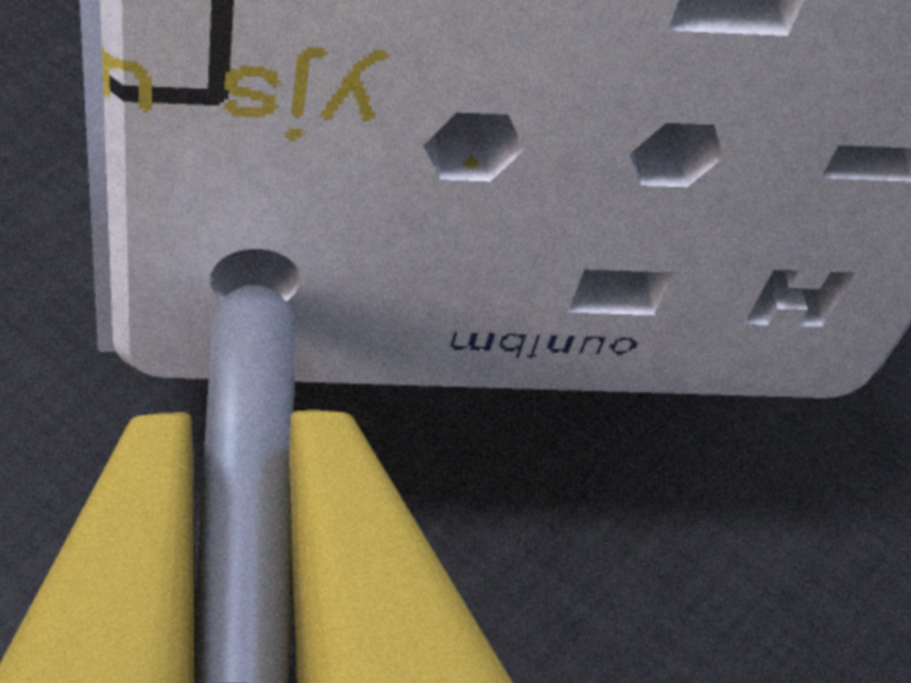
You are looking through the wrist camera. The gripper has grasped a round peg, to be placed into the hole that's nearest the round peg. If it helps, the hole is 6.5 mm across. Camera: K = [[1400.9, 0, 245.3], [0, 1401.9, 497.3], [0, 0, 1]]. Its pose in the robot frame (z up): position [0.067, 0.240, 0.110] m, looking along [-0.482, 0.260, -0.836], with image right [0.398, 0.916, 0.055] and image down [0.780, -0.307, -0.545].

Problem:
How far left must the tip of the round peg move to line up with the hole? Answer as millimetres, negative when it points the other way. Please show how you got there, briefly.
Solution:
Tip at (254, 296), hole at (255, 280)
Gap along the axis ≈ 0.2 mm
Pushed straight in, it lands at (254, 294)
Its miss has a component of 0.4 px left
Scale that way ≈ 13.83 px/mm
Offset = 0.4 / 13.83 = 0.0 mm
Answer: 0.0

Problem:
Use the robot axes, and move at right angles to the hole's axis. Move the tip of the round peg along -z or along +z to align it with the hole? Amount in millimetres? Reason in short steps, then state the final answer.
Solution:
Move right ≈ 0.0 mm, along [0.39, 0.92, 0.07]
Move farther from the camera ≈ -1.6 mm, along [0.03, 0.06, -1.00]
z: 0.0 × 0.07 + -1.6 × -1.0 = 1.6 mm
Answer: 1.6 mm +z

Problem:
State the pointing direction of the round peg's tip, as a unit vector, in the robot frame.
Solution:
[-0.90, 0.43, 0.00]

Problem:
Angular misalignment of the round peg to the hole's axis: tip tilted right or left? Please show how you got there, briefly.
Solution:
Tip at (254, 296)
20 mm back along its center line: (245, 529)
If it were straight, that would be at (257, 530)
The difference has a component of 11.8 px left
At about 15.41 px/mm, that's 11.8 / 15.41 = 0.8 mm
Its back end leans asin(0.8 / 20) = 2° that way, so its tip points right
Answer: right

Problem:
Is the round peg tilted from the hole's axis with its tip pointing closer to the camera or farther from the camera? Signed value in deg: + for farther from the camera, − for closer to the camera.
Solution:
0

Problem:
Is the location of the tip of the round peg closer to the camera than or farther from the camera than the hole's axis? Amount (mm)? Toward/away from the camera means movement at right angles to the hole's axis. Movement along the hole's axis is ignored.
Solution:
1.6 mm farther

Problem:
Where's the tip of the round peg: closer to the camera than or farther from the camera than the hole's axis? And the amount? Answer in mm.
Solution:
1.6 mm farther

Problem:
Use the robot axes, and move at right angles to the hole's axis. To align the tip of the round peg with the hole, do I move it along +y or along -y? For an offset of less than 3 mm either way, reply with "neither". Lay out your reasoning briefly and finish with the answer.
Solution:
Move right ≈ 0.0 mm, along [0.39, 0.92, 0.07]
Move farther from the camera ≈ -1.6 mm, along [0.03, 0.06, -1.00]
y: 0.0 × 0.92 + -1.6 × 0.06 = -0.1 mm
Answer: neither

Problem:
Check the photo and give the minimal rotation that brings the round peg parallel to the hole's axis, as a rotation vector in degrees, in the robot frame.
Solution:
[0, 0, 2]
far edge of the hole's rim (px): (255, 309)
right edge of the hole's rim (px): (300, 279)
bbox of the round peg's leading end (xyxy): [236, 284, 273, 308]
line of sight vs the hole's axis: 48°
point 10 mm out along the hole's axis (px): (256, 391)
